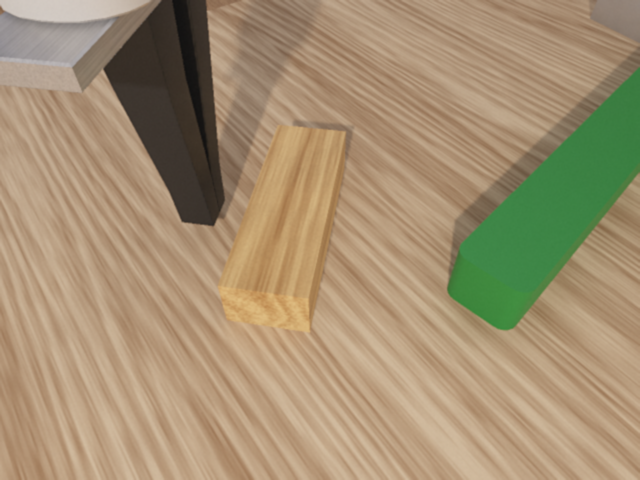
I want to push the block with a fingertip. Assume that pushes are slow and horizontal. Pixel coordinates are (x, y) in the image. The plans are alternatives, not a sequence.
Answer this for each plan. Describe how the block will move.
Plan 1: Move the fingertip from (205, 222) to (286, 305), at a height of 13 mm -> It slides, and turns counterclockwise by about 30° (seen from above).
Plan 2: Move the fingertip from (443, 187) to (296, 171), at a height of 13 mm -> It slides, and turns counterclockwise by about 30° (seen from above).
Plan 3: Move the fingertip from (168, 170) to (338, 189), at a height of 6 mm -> It slides, and turns clockwise by about 40° (seen from above).
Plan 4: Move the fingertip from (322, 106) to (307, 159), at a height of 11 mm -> It slides along with almost no turn.
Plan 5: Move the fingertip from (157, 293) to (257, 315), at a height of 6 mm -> It slides, and turns counterclockwise by about 20° (seen from above).
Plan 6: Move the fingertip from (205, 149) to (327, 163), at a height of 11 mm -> It slides, and turns clockwise by about 30° (seen from above).
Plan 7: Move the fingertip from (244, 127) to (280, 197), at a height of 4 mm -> It slides, and turns clockwise by about 15° (seen from above).
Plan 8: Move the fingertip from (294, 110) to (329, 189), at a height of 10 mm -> It slides, and turns clockwise by about 10° (seen from above).
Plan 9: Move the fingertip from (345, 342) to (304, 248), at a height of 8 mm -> It slides, and turns clockwise by about 15° (seen from above).
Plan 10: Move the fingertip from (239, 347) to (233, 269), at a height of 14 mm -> It slides, and turns clockwise by about 10° (seen from above).
